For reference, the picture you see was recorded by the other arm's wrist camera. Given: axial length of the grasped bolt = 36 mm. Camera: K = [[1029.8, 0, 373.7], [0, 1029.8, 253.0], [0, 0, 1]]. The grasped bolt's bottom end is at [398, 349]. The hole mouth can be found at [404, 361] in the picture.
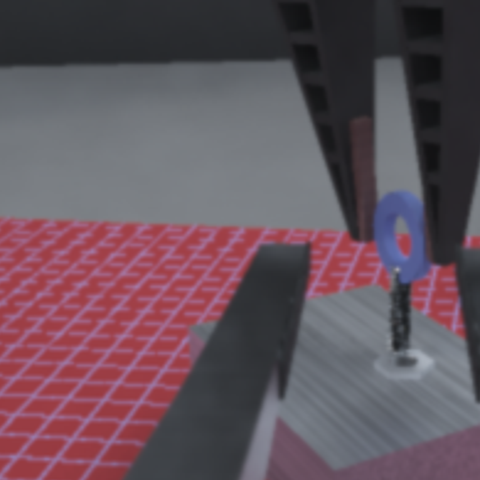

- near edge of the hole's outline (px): [404, 366]
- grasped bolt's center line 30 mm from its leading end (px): [403, 219]
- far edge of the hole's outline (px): [404, 355]
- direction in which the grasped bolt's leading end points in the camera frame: [-0.02, 0.93, 0.36]
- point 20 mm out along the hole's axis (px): [404, 274]
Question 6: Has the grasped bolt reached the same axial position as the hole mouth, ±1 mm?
yes
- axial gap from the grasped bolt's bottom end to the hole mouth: 1 mm
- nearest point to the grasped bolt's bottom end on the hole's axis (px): [404, 357]
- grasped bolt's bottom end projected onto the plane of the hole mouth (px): [398, 352]
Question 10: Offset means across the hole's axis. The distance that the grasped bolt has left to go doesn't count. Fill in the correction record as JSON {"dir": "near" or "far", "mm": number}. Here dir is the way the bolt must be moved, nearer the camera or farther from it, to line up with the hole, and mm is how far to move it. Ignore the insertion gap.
{"dir": "near", "mm": 4}
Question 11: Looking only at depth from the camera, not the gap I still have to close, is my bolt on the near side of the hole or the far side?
It's on the far side.
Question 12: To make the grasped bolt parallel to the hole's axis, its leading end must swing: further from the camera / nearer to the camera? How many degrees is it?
nearer, 1 degree
